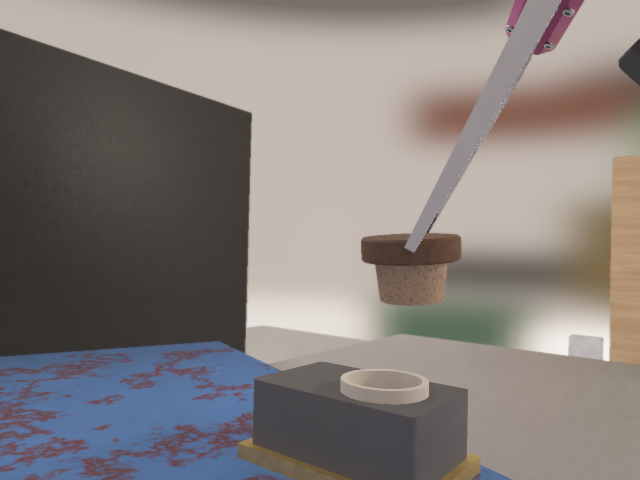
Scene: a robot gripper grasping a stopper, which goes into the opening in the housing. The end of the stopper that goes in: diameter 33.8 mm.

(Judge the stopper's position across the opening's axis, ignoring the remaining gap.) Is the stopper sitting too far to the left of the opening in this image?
No
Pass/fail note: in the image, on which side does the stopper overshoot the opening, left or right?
Right
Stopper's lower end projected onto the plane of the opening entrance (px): [409, 374]
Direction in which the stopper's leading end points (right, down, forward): [0.04, 1.00, 0.09]
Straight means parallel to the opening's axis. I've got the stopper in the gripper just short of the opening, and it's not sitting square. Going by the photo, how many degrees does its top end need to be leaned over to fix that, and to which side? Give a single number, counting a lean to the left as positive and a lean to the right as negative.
-3°
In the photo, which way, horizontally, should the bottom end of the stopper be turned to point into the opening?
Left
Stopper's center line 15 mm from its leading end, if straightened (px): [412, 268]
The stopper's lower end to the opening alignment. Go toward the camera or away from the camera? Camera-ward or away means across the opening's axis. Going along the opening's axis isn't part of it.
Toward
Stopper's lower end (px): [411, 299]
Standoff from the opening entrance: 36 mm
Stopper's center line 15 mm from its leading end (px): [410, 268]
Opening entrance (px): [384, 378]
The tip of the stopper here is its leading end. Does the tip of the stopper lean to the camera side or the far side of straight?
It leans to the far side, by 6°.
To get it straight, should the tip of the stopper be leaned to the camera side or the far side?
Lean it 6° to the camera side.
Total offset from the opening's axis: 17 mm
